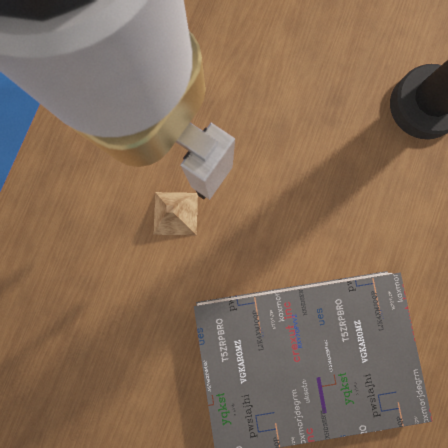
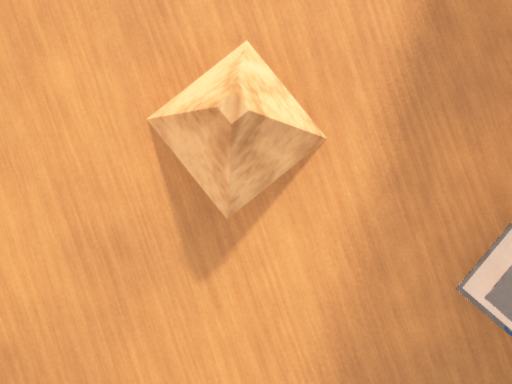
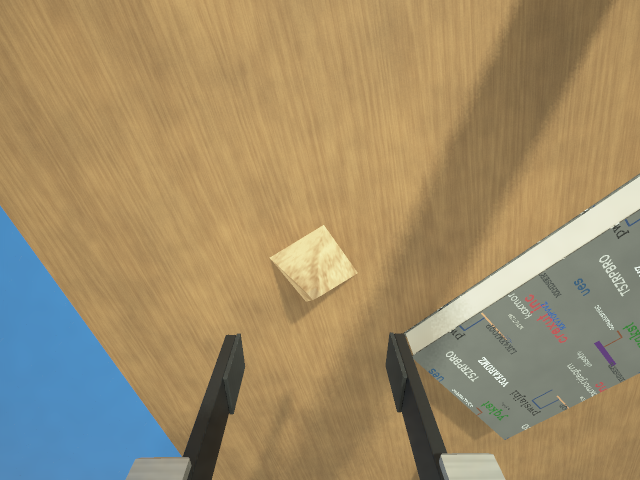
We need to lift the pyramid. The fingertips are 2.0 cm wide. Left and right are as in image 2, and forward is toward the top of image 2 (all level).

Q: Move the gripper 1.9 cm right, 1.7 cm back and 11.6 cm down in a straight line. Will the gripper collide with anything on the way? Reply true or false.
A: true
